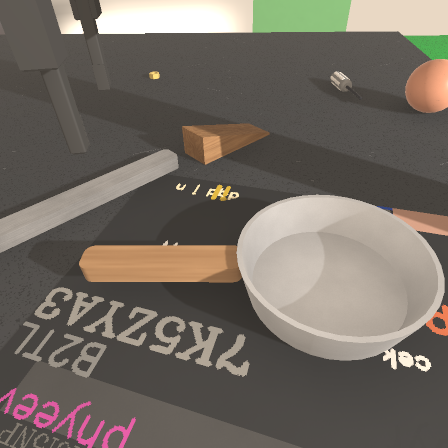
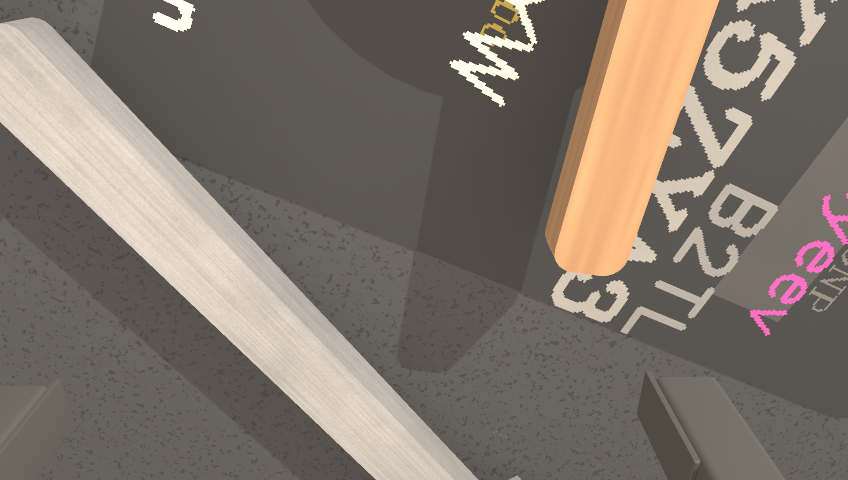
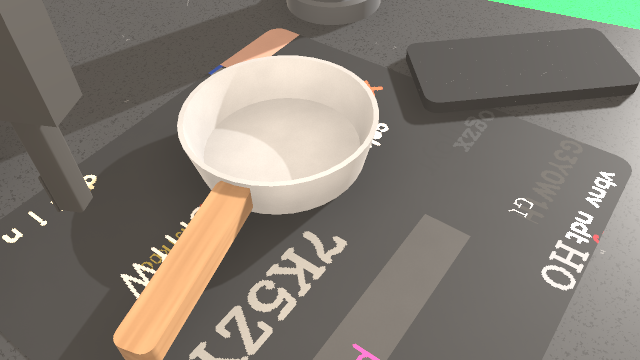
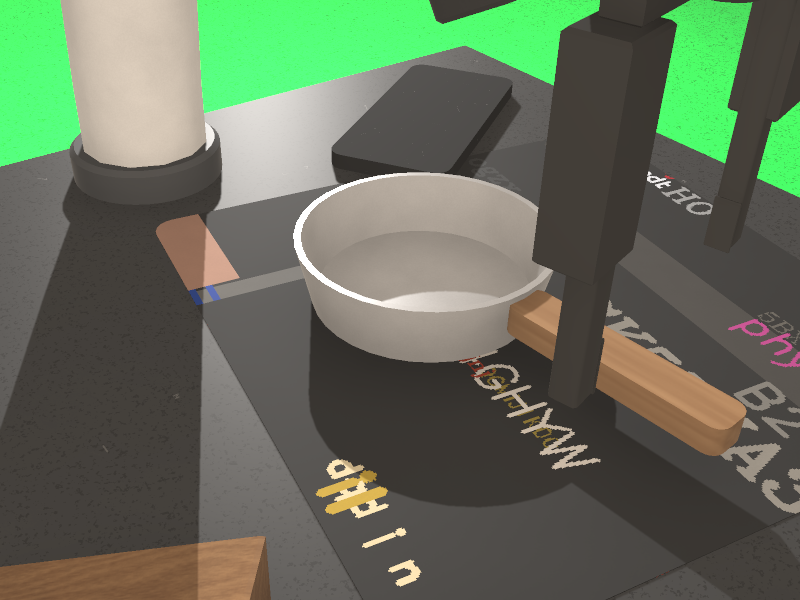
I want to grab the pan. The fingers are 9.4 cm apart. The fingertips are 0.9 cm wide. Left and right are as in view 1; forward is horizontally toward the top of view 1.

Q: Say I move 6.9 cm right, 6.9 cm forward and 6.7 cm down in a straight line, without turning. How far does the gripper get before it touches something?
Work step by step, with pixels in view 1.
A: Path of the gripper's tip: (95, 113) to (205, 149)
Height above the table: 10.7 cm to 4.1 cm
Nothing is in the way.
Answer: All the way
